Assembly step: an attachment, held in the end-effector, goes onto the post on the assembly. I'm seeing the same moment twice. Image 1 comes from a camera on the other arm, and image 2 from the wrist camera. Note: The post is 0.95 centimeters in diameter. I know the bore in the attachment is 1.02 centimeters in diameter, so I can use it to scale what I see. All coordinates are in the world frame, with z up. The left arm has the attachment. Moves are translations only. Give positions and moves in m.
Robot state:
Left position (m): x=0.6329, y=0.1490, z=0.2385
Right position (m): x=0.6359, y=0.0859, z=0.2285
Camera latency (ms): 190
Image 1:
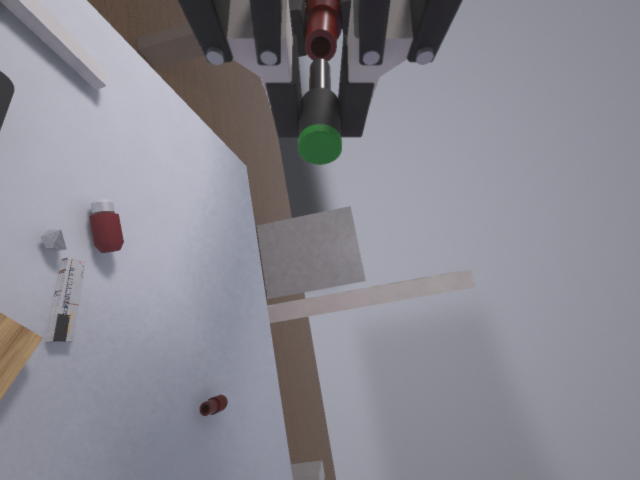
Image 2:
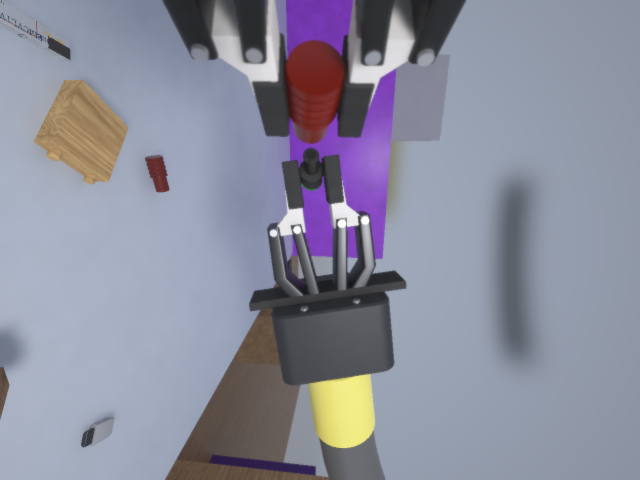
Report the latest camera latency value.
190 ms
